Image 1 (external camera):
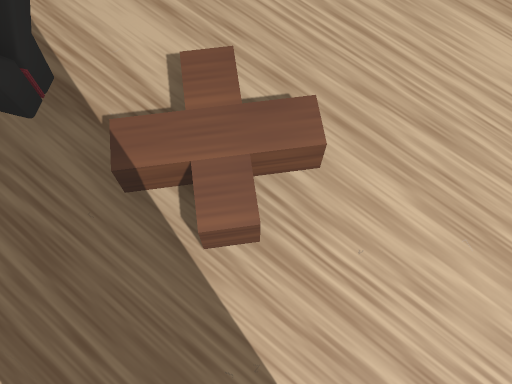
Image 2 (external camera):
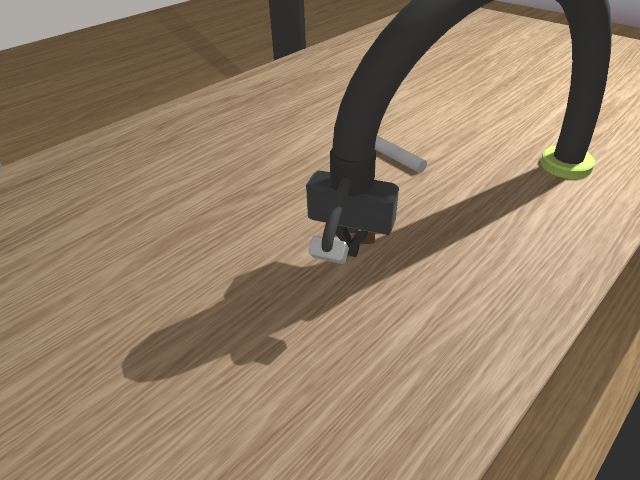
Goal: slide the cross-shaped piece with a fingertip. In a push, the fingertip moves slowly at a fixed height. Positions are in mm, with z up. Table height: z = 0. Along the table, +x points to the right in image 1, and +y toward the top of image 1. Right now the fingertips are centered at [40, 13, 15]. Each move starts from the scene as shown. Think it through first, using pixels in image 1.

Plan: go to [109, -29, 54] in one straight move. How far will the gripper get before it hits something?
Path of the gripper's tip: [26, 92] to [181, 140]
Height above the table: 15 mm to 54 mm
Nothing is in the way.
Answer: All the way

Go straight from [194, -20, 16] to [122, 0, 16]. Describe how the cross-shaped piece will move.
Center of mass: [218, 144]
Path: [426, 168] to [234, 120]
Looking along the push, its line passes 9 mm right of the center of mass.
Pushing on the right turns it counterclockwise.
Answer: It slides, and turns counterclockwise by about 15° (seen from above).

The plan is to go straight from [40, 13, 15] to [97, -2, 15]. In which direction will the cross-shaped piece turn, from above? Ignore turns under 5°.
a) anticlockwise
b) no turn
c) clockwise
Center of mass: [218, 144]
Path: [26, 92] to [168, 127]
The line of the push goes through the center of mass.
The fingertip meets that side 67° from head-on, so it slides along it, and the force ends up right of the center of mass.
That turns it counterclockwise.
Answer: a

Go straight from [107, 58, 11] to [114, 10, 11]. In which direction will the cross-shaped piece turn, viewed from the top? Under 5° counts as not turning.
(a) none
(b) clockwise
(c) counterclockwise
Center of mass: [218, 144]
Path: [201, 11] to [213, 104]
The line of the push goes through the center of mass.
That leaves almost no lever to turn it.
Answer: a

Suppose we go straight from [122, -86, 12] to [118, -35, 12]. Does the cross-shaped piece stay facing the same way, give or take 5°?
Center of mass: [218, 144]
Path: [229, 357] to [221, 209]
The line of the push goes through the center of mass.
That leaves almost no lever to turn it.
Answer: Yes.

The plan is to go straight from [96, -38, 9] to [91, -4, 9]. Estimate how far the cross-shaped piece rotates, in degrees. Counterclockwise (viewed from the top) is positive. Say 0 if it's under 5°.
Center of mass: [218, 144]
Path: [160, 220] to [154, 139]
Looking along the push, its line passes 25 mm left of the center of mass.
Pushing on the left turns it clockwise.
Answer: -33
